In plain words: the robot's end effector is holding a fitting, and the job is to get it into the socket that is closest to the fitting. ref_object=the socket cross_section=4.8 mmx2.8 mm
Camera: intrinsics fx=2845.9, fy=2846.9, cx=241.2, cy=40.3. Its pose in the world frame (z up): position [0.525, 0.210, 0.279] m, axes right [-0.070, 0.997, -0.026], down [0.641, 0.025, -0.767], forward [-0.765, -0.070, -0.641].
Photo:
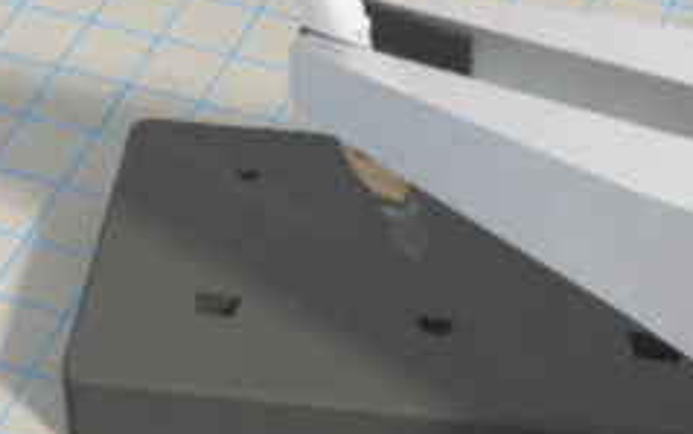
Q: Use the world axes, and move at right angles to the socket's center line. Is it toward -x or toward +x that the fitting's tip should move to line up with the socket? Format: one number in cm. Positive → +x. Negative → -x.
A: 0.29
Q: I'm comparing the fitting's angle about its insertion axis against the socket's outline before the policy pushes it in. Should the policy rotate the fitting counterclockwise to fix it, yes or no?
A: Yes.
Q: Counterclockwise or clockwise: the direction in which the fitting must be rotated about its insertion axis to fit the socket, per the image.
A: counterclockwise
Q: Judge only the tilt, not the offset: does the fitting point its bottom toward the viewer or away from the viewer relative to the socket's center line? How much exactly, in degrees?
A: 14 degrees away
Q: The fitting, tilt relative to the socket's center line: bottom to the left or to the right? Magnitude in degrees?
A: 11 degrees right
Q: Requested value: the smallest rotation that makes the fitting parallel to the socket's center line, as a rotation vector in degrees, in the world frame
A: [-11, -14, 0]
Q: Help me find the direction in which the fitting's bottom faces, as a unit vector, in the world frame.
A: [-0.24, 0.18, -0.95]
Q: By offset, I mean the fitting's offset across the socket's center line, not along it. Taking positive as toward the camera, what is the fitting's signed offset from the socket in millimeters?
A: -2.9 mm
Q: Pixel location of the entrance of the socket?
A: (435, 325)
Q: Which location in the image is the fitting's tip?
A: (412, 247)
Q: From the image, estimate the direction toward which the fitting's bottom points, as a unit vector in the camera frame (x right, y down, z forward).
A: [0.22, 0.59, 0.78]
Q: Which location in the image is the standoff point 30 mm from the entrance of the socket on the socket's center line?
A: (439, 153)
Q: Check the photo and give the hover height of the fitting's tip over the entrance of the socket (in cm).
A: 1.11
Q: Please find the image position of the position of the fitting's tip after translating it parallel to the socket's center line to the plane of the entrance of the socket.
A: (411, 309)
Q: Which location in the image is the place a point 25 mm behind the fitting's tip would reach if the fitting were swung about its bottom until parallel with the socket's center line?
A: (414, 99)
